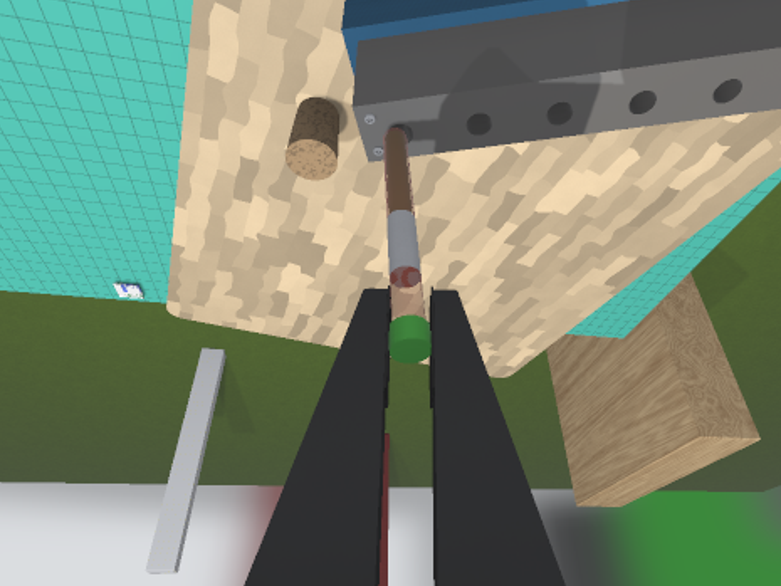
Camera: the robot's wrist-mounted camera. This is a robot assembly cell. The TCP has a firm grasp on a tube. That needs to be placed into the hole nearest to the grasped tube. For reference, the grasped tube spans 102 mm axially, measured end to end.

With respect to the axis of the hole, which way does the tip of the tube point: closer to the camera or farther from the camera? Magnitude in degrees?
Farther, 6.6°

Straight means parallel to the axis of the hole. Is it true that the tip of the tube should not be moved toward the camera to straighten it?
No

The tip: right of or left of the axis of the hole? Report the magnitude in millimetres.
Left, 2.2 mm

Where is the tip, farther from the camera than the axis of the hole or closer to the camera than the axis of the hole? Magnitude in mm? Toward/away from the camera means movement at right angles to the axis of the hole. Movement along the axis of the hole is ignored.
Closer, 1.5 mm

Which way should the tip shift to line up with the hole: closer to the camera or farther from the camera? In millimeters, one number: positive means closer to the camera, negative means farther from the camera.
-1.5

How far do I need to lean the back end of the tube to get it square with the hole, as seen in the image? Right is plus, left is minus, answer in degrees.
-2.5°

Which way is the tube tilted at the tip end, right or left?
Left

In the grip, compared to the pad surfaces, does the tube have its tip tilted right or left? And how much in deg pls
Left, 4.1°

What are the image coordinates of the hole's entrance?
(400, 135)

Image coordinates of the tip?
(394, 137)

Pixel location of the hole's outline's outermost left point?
(387, 134)

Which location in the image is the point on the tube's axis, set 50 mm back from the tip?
(401, 220)

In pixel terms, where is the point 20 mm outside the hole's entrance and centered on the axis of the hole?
(400, 169)

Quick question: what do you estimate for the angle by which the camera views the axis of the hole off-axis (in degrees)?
36.8°

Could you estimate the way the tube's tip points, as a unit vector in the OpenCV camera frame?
[-0.09, -0.75, 0.66]

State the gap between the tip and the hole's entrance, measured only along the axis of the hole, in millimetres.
3.4 mm

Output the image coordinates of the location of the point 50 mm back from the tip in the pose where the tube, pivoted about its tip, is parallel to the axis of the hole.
(394, 233)

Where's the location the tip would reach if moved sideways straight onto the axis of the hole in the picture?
(400, 140)

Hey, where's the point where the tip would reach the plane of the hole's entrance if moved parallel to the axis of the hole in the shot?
(394, 131)
